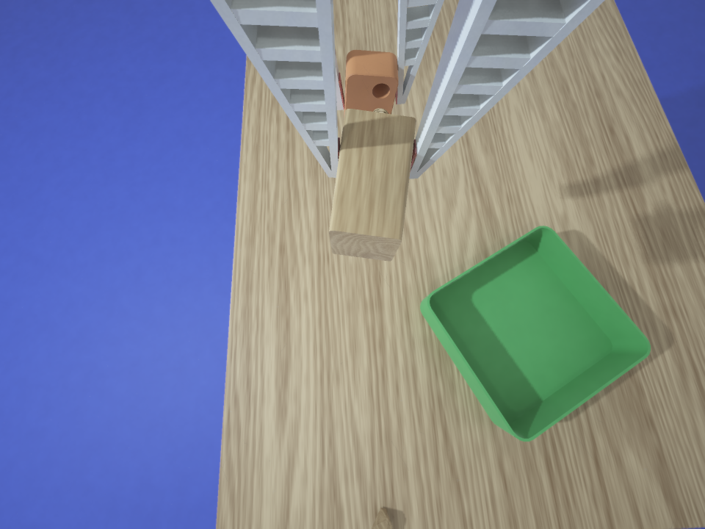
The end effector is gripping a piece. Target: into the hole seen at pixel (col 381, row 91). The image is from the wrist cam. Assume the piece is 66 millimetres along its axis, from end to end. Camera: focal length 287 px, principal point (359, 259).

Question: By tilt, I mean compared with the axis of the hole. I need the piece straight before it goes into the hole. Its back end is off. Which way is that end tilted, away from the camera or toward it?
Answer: Toward the camera.

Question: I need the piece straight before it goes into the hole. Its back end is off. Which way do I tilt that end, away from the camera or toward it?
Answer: Away from the camera.

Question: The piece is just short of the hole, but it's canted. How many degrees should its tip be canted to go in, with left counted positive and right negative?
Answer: +7°

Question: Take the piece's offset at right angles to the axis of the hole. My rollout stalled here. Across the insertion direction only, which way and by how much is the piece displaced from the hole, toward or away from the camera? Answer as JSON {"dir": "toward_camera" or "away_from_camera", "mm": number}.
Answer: {"dir": "toward_camera", "mm": 13.1}

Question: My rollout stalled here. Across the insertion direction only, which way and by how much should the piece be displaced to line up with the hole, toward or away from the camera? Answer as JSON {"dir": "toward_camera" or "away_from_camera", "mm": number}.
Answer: {"dir": "away_from_camera", "mm": 13.1}

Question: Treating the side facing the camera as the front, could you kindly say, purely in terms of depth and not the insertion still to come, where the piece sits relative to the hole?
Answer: In front of it
